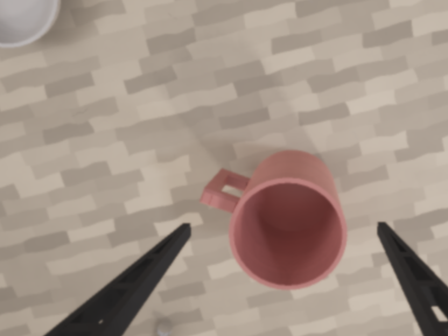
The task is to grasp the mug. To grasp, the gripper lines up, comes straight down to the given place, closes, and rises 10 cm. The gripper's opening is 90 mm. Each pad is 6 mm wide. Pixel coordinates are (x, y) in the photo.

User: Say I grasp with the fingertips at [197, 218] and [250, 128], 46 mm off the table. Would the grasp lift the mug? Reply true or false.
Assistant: true
